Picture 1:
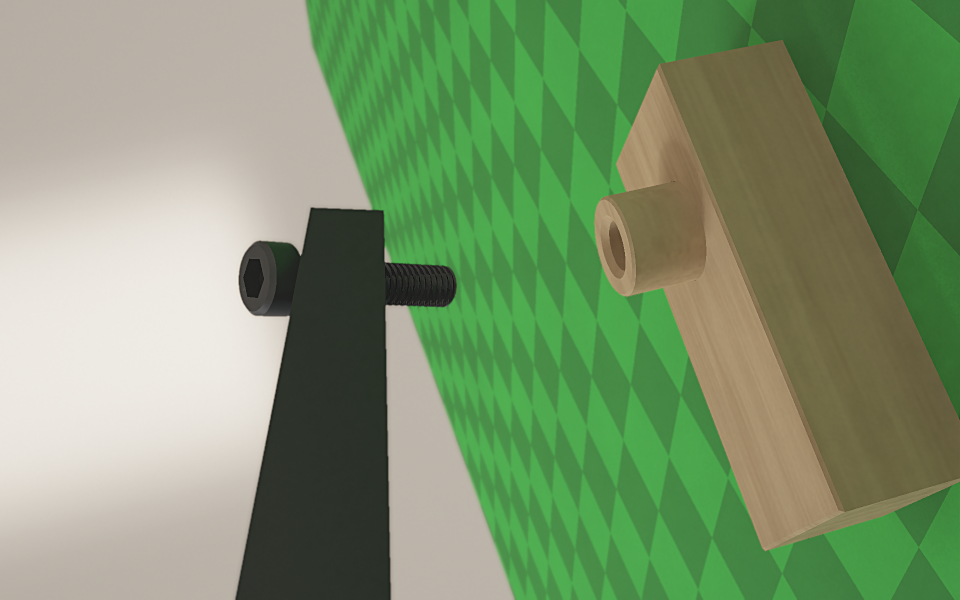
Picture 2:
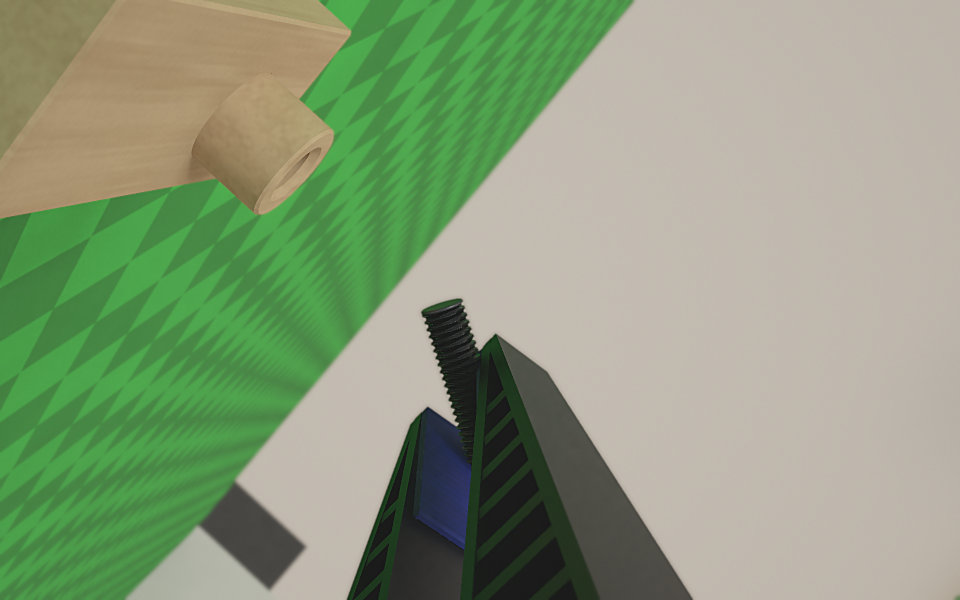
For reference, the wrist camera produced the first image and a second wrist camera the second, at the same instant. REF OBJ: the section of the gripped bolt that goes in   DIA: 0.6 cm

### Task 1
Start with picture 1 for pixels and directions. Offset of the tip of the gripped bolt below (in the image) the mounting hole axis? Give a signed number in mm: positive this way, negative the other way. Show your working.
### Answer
Tip at [444, 286], mounting hole at [612, 247]
Gap along the axis ≈ 25.0 mm
Pushed straight in, it lands at [612, 247]
Its miss has a component of 0.7 px toward the bottom of the picture
Scale that way ≈ 6.99 px/mm
Offset = 0.7 / 6.99 = 0.1 mm
Final answer: 0.1

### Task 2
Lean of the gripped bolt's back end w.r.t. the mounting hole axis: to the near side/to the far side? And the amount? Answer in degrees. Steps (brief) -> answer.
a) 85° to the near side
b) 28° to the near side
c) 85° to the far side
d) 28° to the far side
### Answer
If it were straight, the gripped bolt would be seen about 80° from end-on
It's seen about 52° from end-on
Its back end leans 80 - 52 = 28° to the near side, so its tip points to the far side
Final answer: b
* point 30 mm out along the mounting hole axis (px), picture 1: [409, 293]
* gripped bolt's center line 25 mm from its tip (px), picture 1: [284, 279]
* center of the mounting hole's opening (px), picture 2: [296, 174]
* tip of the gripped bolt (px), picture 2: [441, 304]
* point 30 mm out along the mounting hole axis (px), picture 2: [468, 332]
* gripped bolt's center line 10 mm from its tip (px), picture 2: [464, 377]
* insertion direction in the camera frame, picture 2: [-0.74, -0.68, 0.00]
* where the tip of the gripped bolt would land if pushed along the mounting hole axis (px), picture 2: [297, 172]
